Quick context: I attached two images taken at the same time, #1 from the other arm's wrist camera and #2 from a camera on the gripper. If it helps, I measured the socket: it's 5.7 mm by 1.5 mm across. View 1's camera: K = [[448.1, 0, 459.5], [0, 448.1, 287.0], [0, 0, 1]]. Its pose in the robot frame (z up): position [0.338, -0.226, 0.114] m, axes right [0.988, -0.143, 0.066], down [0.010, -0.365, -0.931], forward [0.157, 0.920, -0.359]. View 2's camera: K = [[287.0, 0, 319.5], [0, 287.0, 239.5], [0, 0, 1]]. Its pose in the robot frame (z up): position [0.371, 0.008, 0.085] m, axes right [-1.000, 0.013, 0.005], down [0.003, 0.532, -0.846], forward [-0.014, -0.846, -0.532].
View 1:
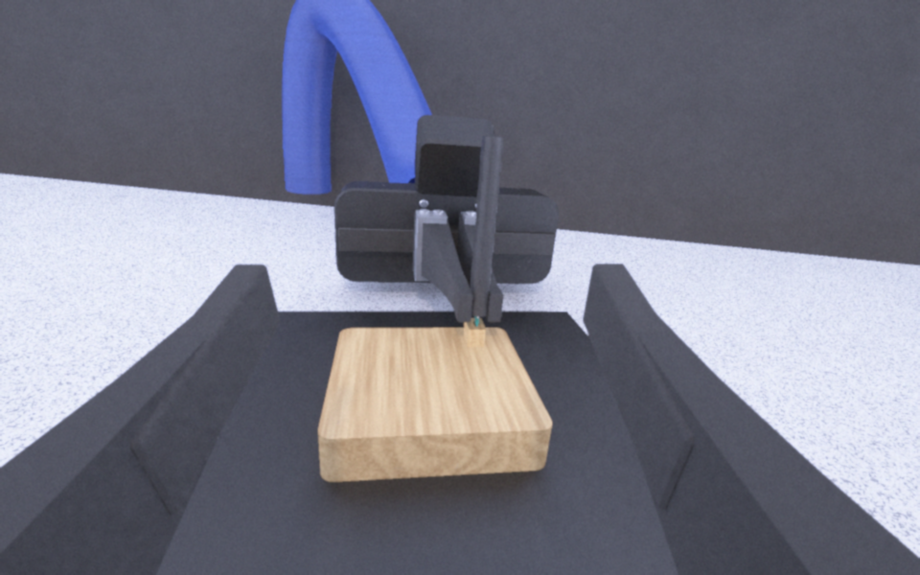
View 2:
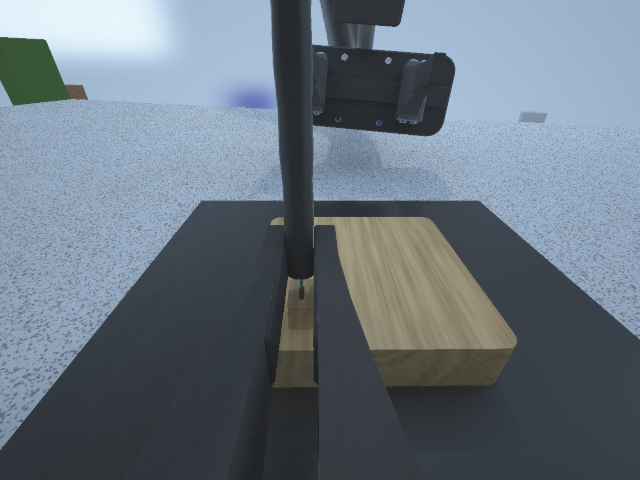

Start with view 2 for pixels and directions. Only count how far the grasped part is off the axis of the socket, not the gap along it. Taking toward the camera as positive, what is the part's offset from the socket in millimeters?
-2.7 mm
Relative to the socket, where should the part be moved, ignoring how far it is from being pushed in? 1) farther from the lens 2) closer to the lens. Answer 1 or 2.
2
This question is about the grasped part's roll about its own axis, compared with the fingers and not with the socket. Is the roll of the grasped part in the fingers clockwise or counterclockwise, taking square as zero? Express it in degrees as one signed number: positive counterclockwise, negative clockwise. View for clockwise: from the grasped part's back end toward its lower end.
0
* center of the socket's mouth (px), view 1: (475, 323)
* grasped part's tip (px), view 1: (476, 324)
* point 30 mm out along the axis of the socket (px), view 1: (480, 257)
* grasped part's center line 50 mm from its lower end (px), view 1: (486, 208)
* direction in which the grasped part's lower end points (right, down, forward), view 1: [-0.07, 0.93, 0.36]
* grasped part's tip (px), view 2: (301, 283)
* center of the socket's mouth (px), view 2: (301, 292)
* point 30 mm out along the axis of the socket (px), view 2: (297, 192)
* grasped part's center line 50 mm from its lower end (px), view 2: (294, 83)
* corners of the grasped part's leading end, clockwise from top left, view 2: (300, 277), (303, 277), (303, 289), (300, 289)
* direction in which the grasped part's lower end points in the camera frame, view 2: [0.00, 0.85, 0.53]
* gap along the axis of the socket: 0.11 cm
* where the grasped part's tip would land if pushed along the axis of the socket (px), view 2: (302, 286)
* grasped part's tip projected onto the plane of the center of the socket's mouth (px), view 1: (476, 326)
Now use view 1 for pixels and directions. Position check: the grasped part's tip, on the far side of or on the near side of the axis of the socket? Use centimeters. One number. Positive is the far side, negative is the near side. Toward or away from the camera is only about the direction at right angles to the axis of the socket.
-0.26
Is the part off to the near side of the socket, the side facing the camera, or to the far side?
near
